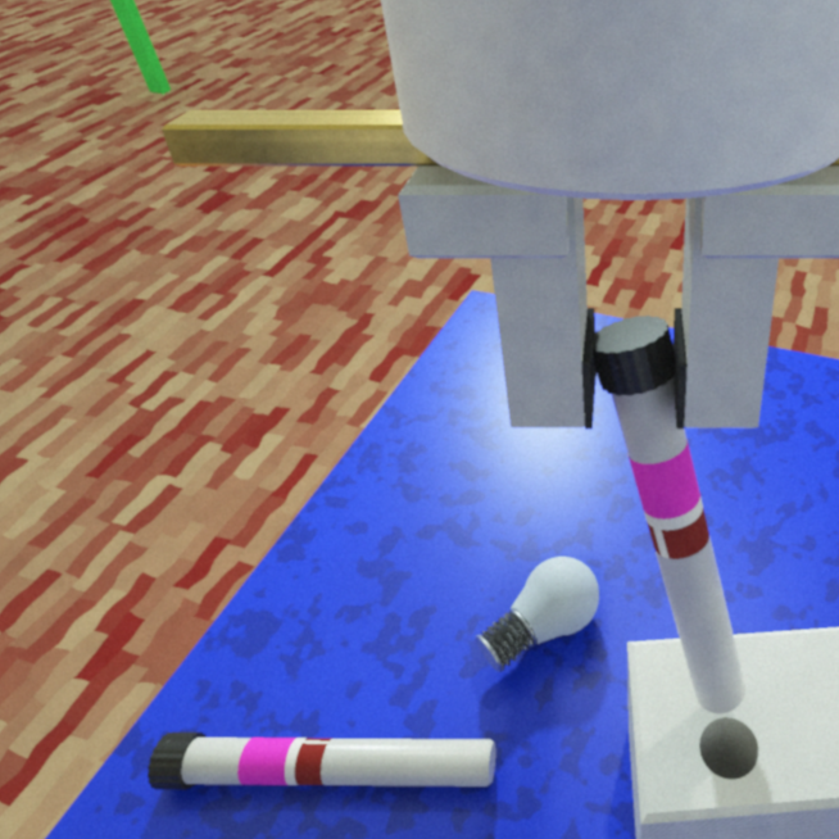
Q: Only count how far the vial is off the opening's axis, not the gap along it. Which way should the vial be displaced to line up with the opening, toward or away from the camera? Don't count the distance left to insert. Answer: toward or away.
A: toward
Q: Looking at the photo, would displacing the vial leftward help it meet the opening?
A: No
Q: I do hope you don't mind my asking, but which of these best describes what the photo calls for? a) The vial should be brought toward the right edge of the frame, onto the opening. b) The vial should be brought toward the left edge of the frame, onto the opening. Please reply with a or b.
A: a
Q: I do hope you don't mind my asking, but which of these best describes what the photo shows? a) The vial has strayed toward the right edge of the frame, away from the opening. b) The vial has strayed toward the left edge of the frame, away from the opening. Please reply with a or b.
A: b
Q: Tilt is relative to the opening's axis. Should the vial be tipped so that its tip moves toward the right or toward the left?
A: Its tip should move toward the left.
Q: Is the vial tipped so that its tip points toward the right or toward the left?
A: Its tip points toward the right.
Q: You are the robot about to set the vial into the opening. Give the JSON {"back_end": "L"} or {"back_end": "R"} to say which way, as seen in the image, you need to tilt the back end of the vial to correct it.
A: {"back_end": "R"}
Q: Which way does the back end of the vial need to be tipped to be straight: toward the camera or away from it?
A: The back end needs to be tipped toward the camera.
